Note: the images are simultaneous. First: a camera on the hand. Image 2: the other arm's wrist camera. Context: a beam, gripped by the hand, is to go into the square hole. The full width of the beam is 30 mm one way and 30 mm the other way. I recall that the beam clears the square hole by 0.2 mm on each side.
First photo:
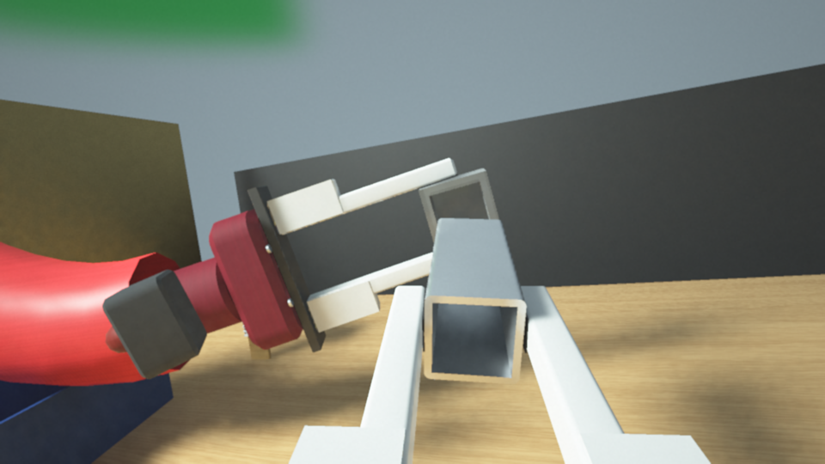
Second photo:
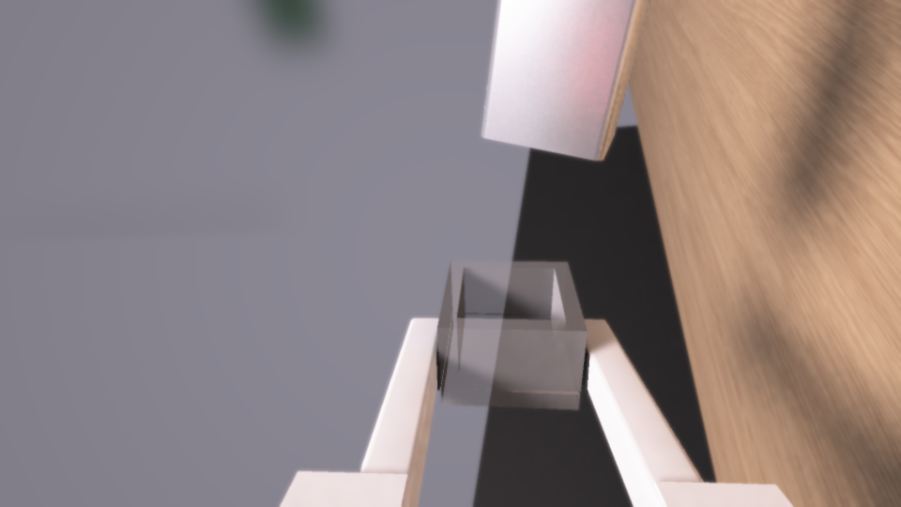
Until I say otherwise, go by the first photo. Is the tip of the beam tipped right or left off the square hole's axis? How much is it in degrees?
1 degree right

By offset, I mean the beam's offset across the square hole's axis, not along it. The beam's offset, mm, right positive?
3 mm

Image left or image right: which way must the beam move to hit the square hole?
Image left

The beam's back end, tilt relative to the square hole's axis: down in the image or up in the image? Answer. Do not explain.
Down

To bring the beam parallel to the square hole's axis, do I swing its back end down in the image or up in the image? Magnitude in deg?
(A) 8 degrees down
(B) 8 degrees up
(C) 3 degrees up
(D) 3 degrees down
B

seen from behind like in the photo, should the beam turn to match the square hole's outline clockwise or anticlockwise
anticlockwise

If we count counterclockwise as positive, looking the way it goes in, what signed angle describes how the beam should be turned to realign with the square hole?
17°

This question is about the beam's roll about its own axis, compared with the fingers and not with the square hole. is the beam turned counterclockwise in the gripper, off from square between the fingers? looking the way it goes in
no

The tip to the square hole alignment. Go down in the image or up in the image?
Up

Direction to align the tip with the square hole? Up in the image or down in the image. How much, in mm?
9 mm up
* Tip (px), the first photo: [468, 248]
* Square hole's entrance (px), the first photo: [461, 213]
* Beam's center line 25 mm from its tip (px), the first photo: [469, 270]
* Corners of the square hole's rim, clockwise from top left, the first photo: [428, 196], [479, 181], [493, 231], [443, 245]
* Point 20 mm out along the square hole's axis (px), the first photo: [461, 219]
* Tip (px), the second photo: [551, 135]
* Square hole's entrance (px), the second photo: [509, 291]
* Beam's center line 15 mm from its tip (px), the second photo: [563, 74]
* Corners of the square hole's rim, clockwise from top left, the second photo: [463, 267], [554, 268], [565, 320], [456, 317]
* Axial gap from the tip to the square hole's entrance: 48 mm
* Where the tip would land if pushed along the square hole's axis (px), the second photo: [542, 291]
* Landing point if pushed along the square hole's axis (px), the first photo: [466, 230]
